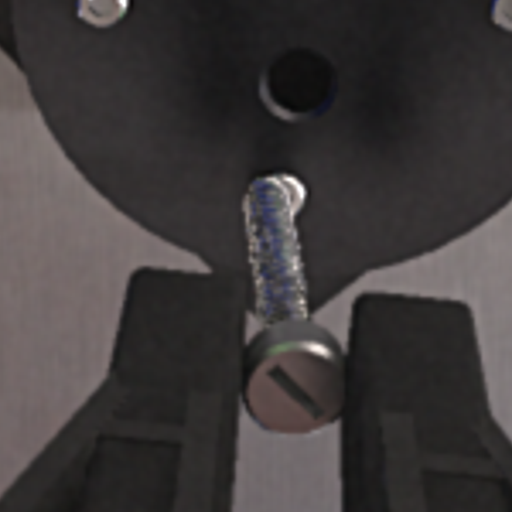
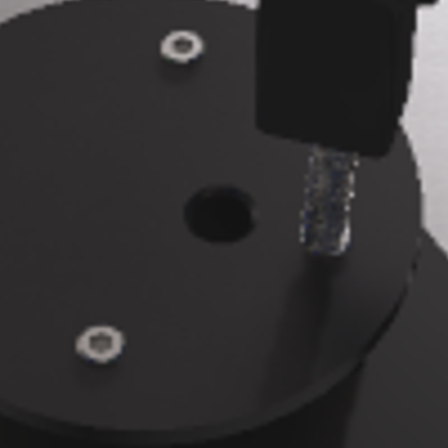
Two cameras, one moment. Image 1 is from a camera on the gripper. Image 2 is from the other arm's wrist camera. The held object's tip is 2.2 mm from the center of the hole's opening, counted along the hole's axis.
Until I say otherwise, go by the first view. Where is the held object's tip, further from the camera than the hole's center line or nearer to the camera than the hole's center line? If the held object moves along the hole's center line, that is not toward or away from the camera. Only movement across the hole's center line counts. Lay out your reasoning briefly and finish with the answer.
The first view: leading end at (266, 197), hole at (298, 84)
The second view: leading end at (322, 239), hole at (221, 214)
Let g be the gap along the axis, d the offset away from the first view's camera, and s the offset to the right in the first view
s ≈ -2.3 mm
In the first view it looks 9.7 mm out along the axis: 0.32 g + 0.95 d + 0.02 s = 9.7
In the second view it looks -2.2 mm out along the axis: 0.6 g - 0.18 d + 0.78 s = -2.2
Solving: g = 2.2 mm, d = 9.5 mm
Answer: Further
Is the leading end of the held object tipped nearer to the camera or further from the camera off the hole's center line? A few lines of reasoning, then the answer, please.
If it were straight, the held object would be seen about 22° from end-on
It's seen about 24° from end-on
Its rear end leans 24 - 22 = 2° further from the camera, so its leading end points nearer to the camera
Answer: Nearer
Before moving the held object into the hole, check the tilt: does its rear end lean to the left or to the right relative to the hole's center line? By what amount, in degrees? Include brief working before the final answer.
Leading end at (266, 197)
30 mm back along its center line: (293, 370)
If it were straight, that would be at (255, 354)
The difference has a component of 37.8 px to the right
At about 14.11 px/mm, that's 37.8 / 14.11 = 2.7 mm
Its rear end leans asin(2.7 / 30) = 5° that way, so its leading end points to the left
Answer: 5° right
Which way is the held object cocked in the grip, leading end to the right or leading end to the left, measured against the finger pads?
Left
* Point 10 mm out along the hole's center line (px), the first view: (297, 123)
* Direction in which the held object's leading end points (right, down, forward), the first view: [-0.06, -0.35, 0.94]
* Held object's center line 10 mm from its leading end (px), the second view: (332, 164)
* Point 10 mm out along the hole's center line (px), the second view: (221, 146)
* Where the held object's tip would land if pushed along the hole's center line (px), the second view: (321, 254)
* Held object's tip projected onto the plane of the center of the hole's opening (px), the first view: (266, 187)
